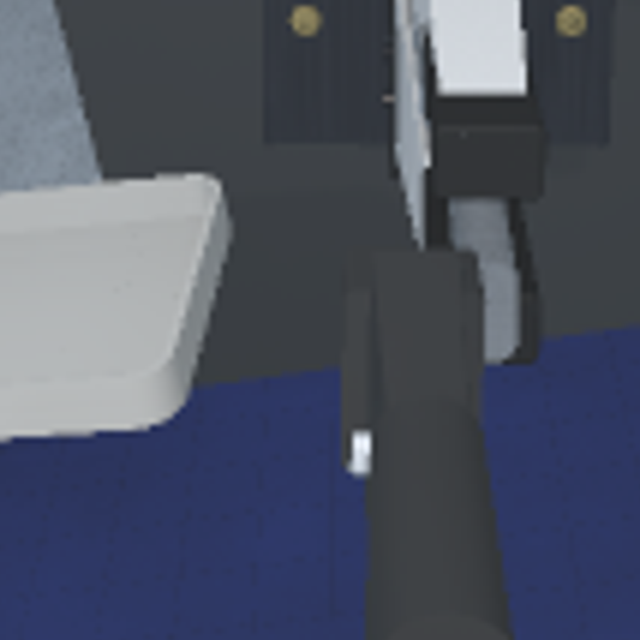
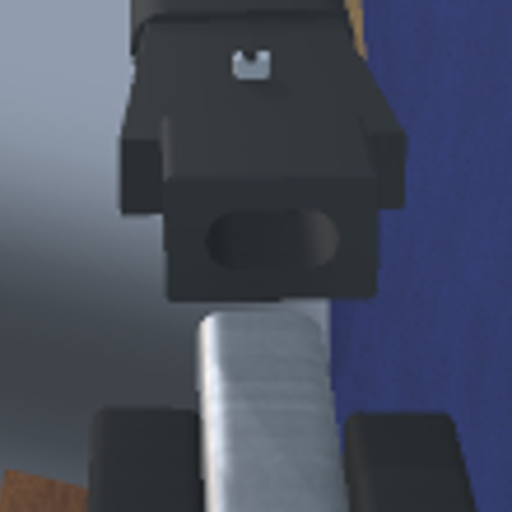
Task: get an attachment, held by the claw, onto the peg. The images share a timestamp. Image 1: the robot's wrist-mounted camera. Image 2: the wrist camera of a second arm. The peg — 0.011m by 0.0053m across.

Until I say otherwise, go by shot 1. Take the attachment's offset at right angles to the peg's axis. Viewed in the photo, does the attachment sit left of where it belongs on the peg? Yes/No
Yes
